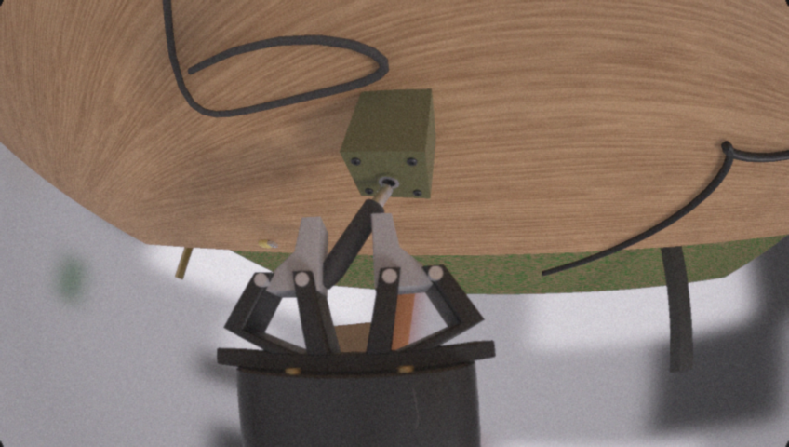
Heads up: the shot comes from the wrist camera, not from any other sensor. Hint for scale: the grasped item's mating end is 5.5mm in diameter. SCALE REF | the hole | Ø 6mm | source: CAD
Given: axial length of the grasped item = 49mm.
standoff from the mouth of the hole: 0.22 cm
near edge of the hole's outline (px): [389, 179]
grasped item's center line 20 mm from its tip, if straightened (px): [380, 229]
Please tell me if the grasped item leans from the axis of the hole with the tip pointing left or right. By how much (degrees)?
20 deg right
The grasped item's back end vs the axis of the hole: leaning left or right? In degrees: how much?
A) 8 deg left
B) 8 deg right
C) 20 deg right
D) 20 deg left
D
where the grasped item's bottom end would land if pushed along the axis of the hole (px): [388, 182]
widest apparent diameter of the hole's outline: 14 px
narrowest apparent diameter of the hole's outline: 8 px
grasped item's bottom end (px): [388, 187]
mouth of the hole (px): [388, 182]
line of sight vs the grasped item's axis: 60 deg
